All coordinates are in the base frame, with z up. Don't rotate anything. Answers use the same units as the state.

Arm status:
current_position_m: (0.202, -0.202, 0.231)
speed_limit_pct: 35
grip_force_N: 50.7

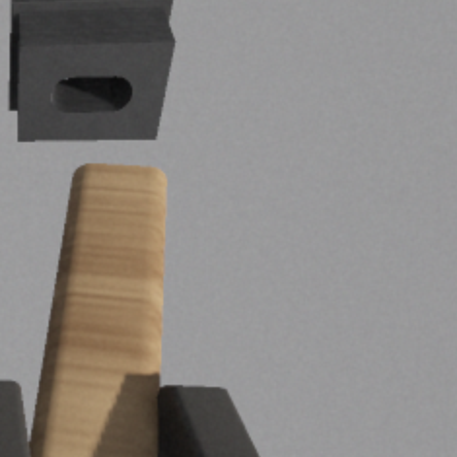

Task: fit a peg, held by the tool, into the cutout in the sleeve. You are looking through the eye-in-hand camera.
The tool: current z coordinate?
0.231 m
